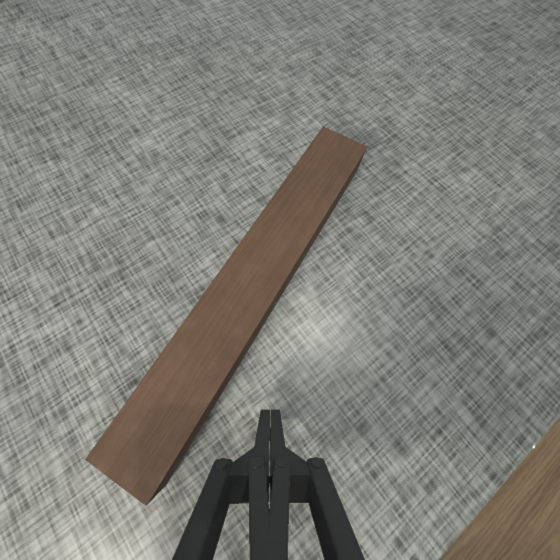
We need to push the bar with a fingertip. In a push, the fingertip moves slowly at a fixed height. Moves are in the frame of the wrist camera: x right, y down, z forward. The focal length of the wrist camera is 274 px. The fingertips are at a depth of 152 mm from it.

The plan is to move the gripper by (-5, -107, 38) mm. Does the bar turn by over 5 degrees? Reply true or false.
false

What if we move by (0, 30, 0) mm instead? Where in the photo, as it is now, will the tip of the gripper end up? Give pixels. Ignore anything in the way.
(270, 476)

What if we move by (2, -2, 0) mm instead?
(274, 418)
